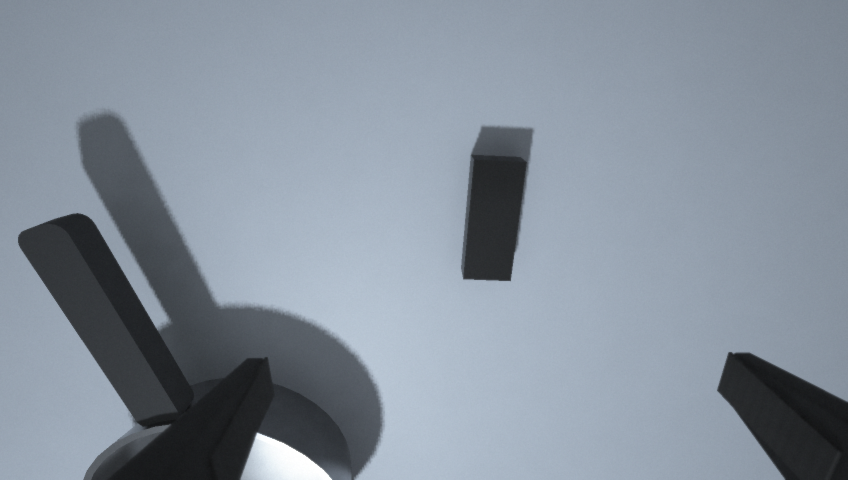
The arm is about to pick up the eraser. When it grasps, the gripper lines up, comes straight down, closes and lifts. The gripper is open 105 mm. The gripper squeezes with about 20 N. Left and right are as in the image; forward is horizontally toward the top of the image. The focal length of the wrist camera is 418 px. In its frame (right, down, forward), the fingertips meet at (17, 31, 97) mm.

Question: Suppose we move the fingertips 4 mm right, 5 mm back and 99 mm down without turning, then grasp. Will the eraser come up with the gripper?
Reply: No.

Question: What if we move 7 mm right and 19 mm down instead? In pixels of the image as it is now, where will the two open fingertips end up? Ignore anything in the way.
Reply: (322, 329) and (702, 325)

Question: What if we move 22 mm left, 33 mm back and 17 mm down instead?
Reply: (233, 426) and (583, 423)

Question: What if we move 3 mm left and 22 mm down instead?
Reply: (287, 325) and (660, 321)

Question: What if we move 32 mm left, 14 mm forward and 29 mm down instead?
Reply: (189, 268) and (555, 264)

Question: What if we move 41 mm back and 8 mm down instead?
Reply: (299, 473) and (666, 469)

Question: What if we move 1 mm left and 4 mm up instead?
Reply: (261, 386) and (728, 381)
